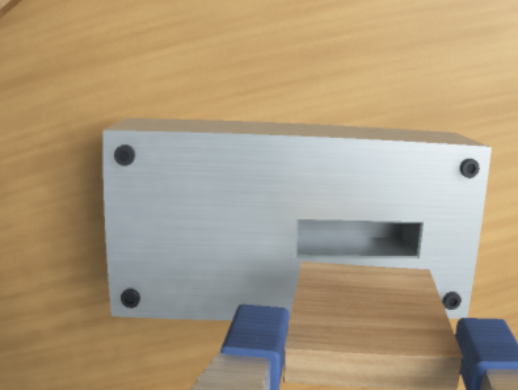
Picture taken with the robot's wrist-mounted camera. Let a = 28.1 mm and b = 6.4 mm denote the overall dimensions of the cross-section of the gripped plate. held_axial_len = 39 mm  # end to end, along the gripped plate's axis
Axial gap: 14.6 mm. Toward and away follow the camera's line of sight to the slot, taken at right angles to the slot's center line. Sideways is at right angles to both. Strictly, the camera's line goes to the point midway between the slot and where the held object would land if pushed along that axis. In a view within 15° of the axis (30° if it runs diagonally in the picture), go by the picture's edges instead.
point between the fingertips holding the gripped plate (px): [372, 331]
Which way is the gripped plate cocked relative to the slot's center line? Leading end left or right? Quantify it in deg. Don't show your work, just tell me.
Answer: right, 8 degrees
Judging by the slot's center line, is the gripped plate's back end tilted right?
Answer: no
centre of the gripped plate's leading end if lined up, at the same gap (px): [372, 260]
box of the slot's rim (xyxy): [296, 221, 421, 256]
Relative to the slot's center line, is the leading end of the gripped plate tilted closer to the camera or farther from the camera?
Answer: farther
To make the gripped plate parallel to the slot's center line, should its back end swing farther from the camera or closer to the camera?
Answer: farther
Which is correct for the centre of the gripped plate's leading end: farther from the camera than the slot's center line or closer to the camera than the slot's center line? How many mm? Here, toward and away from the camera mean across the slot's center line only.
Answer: farther, 2.9 mm
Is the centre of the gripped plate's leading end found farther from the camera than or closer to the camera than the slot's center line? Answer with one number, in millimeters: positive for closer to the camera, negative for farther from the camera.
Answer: -2.9
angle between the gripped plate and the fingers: 0 degrees
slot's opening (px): [359, 239]
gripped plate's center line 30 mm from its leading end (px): [370, 345]
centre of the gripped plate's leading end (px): [364, 278]
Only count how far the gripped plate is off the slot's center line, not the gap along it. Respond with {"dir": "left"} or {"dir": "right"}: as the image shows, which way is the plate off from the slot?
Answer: {"dir": "left"}
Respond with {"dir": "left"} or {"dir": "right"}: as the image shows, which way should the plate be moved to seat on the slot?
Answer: {"dir": "right"}
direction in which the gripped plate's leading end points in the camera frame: [-0.02, -0.26, 0.97]
